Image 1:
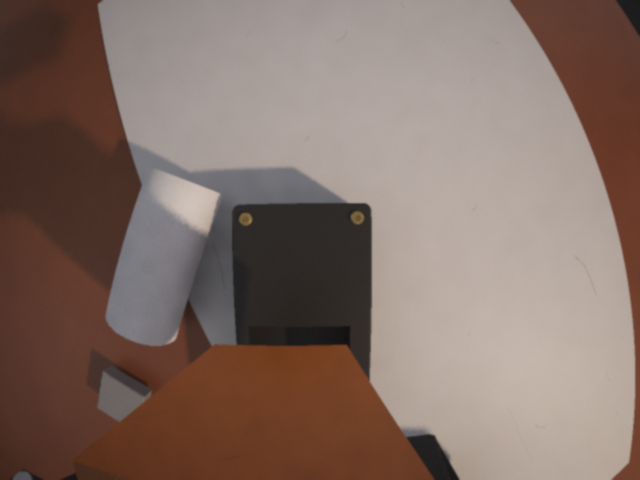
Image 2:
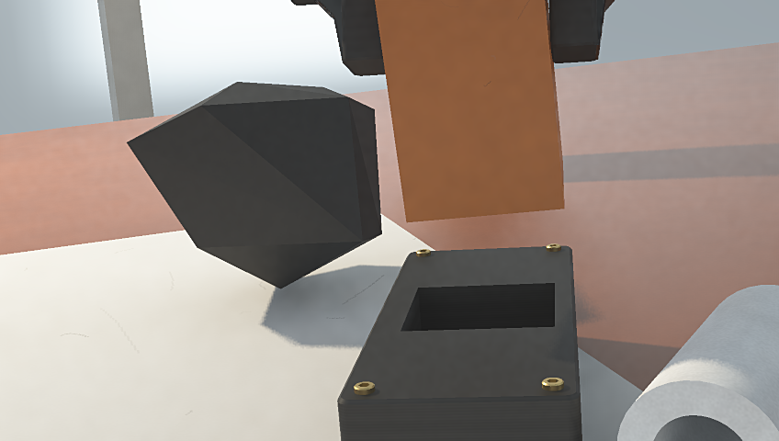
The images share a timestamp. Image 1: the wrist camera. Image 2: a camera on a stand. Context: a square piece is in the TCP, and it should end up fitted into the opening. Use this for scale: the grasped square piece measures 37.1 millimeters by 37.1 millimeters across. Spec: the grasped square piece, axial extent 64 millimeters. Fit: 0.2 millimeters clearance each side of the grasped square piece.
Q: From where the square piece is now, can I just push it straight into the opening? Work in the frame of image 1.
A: Not yet. Tilt the square piece's rear end 7° to the far side, pivoting on its leading end. Shift the square piece 4.2 mm right and 2.3 mm to the far side. Then guide it straight in.

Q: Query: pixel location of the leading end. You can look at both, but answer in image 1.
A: (281, 406)

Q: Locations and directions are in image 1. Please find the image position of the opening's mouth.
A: (300, 373)

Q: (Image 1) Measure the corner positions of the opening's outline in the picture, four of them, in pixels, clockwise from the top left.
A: (248, 326), (350, 326), (348, 413), (254, 413)

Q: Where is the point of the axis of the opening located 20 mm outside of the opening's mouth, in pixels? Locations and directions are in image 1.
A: (297, 398)

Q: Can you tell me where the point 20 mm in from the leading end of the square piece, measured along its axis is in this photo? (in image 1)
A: (277, 439)

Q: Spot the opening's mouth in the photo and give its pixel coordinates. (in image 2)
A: (481, 305)

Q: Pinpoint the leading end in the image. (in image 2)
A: (488, 191)

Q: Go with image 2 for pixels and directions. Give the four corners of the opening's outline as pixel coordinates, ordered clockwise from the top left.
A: (418, 287), (554, 282), (554, 326), (400, 331)

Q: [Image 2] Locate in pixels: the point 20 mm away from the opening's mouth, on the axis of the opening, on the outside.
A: (476, 230)

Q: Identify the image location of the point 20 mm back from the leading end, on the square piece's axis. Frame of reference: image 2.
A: (479, 113)

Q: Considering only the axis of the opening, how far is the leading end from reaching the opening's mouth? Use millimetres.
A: 30.7 mm

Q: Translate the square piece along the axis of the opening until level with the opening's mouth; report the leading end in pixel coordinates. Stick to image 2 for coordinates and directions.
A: (495, 308)

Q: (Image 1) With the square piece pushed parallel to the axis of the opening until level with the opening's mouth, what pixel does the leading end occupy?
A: (289, 366)
